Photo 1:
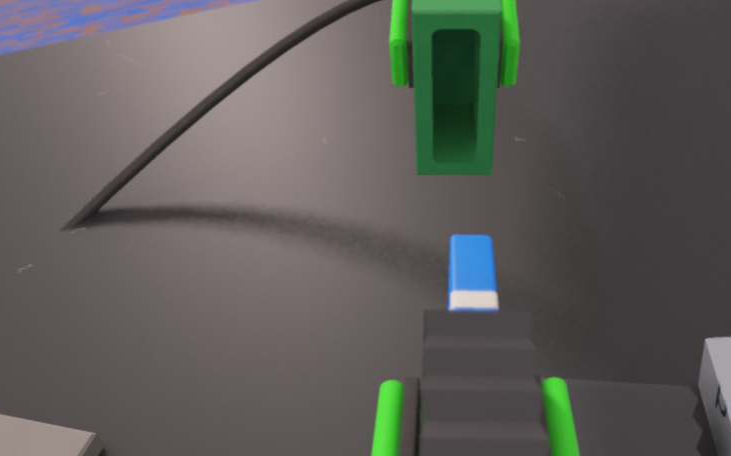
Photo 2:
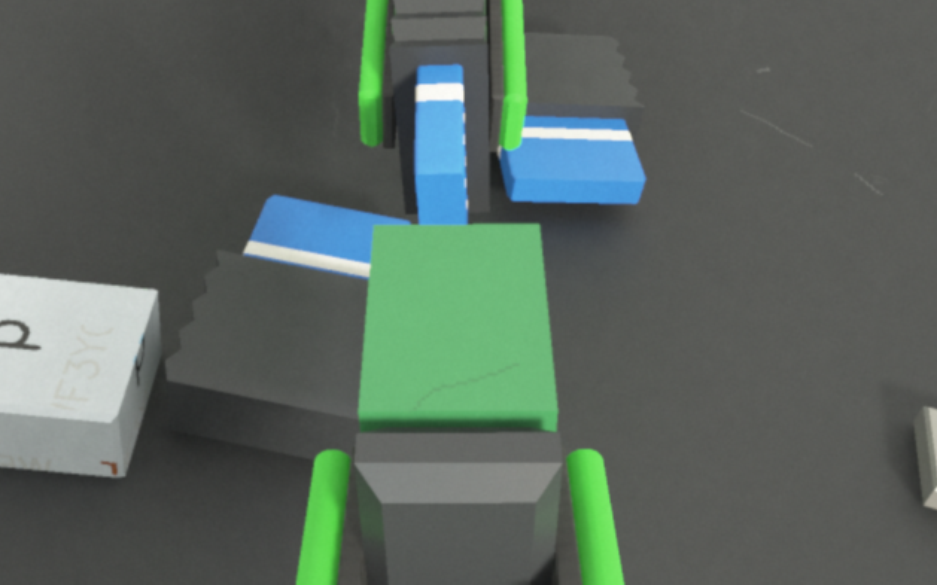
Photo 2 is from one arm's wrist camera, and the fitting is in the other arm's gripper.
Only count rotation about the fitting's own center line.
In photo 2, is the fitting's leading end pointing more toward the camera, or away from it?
Toward
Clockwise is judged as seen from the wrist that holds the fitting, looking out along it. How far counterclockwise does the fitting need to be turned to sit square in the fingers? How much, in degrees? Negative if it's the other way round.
4
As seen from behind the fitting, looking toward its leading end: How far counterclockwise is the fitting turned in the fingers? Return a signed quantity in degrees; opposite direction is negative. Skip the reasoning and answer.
-4
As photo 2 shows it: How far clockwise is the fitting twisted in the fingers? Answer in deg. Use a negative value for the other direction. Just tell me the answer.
-4
